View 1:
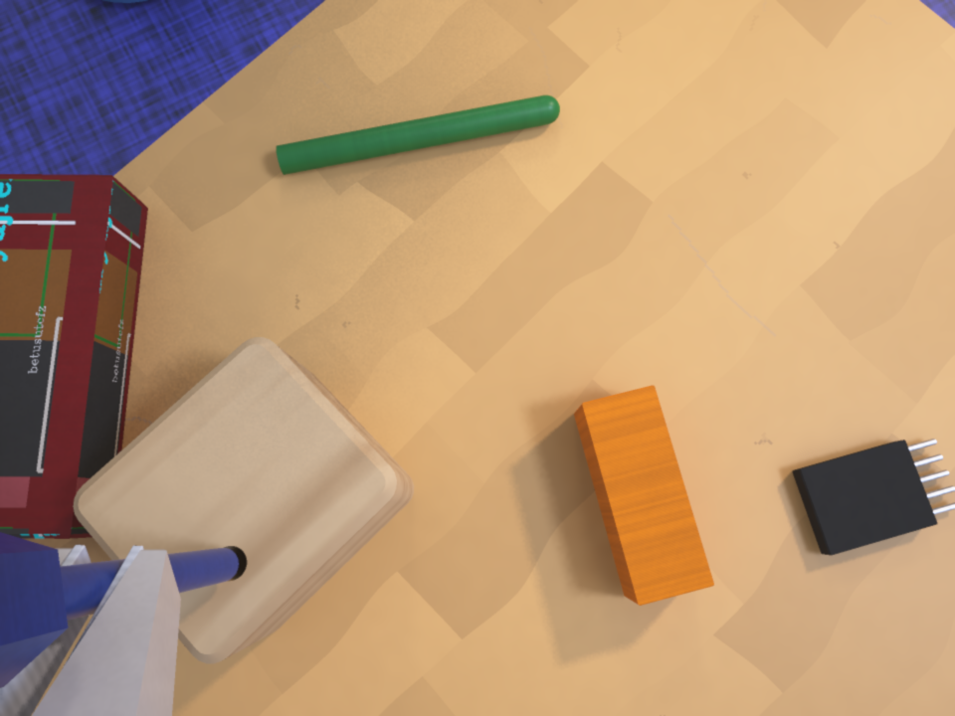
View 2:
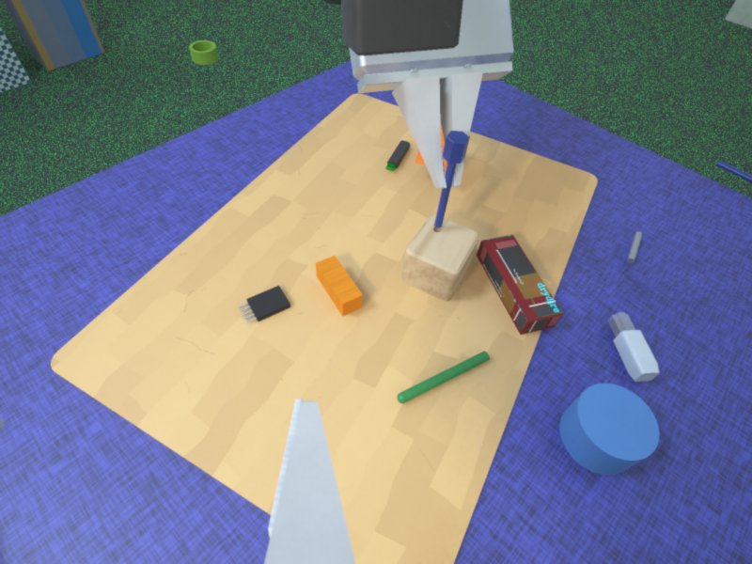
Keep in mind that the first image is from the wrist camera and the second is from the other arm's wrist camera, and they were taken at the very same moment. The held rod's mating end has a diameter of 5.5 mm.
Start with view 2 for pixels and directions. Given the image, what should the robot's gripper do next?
It's lined up and straight, so slide it straight in.
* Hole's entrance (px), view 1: (230, 563)
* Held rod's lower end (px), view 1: (222, 564)
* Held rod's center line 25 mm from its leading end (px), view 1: (157, 576)
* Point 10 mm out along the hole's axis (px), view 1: (208, 567)
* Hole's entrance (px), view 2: (437, 229)
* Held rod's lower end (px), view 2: (438, 225)
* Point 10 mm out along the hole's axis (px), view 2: (439, 219)
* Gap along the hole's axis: 3.8 mm
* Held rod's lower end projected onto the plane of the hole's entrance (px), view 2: (437, 229)
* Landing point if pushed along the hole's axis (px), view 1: (230, 563)

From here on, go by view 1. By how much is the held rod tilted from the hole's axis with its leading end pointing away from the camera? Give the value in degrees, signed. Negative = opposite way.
0

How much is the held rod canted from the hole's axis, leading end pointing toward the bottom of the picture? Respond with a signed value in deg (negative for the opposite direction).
0
